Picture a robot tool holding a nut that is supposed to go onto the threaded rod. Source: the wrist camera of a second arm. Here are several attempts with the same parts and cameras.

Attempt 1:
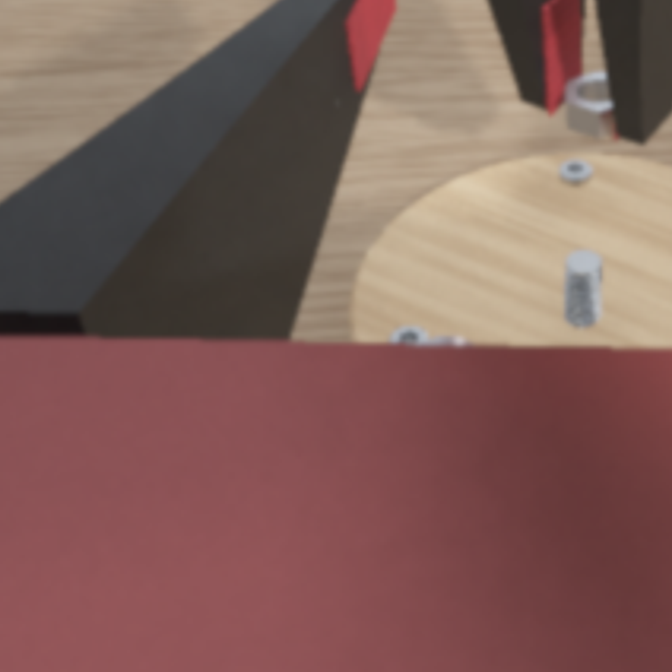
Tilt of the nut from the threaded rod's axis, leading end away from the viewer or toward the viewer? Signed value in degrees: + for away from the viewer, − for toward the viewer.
-3

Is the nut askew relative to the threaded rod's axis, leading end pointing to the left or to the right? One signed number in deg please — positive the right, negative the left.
3

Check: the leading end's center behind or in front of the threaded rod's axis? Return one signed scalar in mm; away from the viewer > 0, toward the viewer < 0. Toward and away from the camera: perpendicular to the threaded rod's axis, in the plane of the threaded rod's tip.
3.1

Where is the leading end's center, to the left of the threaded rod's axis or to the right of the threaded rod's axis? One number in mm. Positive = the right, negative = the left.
1.6

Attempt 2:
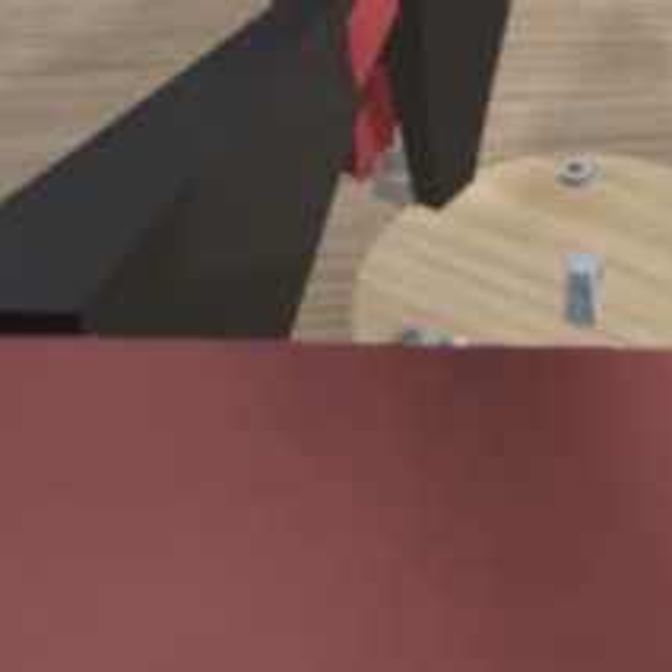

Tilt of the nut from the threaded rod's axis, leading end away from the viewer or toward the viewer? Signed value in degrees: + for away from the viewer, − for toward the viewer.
0

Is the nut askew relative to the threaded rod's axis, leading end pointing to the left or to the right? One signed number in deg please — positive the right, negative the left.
0

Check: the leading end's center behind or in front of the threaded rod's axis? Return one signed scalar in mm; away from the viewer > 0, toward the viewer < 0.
19.0

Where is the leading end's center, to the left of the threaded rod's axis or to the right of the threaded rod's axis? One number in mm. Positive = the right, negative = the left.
-28.1

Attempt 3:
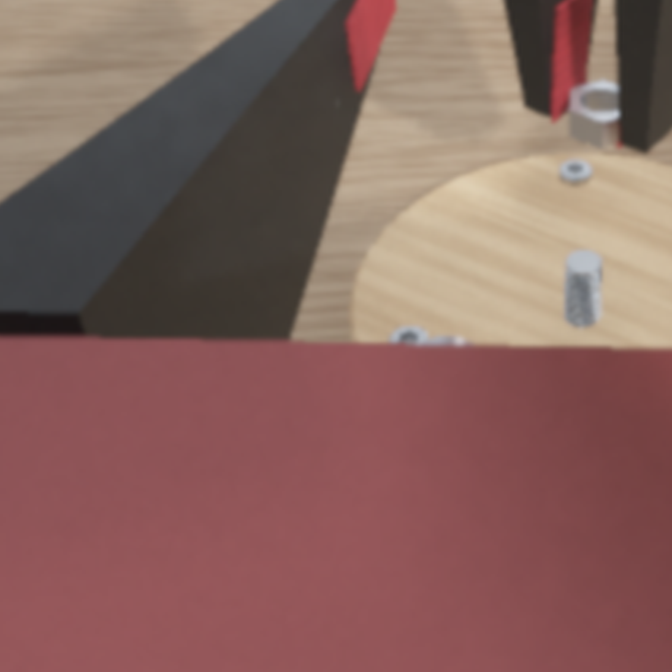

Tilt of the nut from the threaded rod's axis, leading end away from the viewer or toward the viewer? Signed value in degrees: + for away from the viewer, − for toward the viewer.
-3

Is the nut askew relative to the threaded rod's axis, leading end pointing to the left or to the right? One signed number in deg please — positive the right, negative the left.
-1

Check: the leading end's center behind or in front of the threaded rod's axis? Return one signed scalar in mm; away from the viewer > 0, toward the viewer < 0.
0.9

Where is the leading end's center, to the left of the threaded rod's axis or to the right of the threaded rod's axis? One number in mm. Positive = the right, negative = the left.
1.9

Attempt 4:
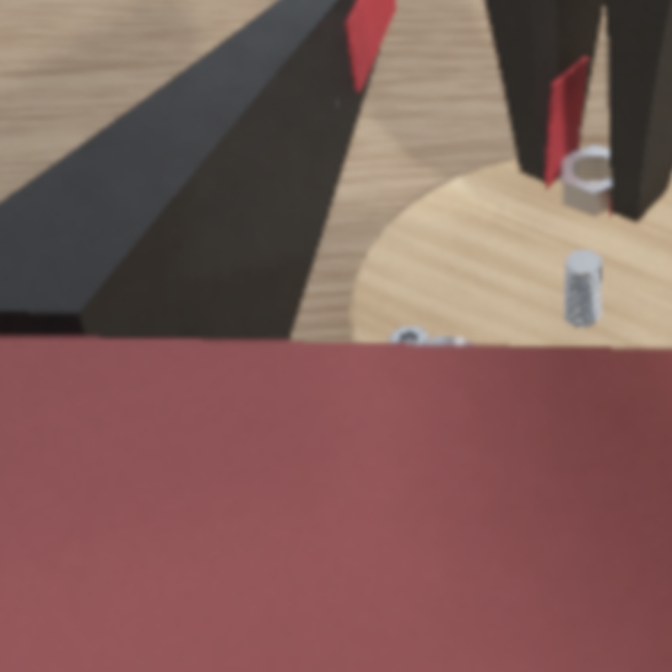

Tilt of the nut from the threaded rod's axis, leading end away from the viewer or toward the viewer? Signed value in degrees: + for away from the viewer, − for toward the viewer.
2

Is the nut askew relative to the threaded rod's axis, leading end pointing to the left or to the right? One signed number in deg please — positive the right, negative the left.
2

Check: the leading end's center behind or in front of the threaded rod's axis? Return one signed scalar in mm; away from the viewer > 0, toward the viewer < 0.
2.2

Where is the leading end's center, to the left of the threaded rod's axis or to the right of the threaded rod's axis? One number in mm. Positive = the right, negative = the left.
1.2
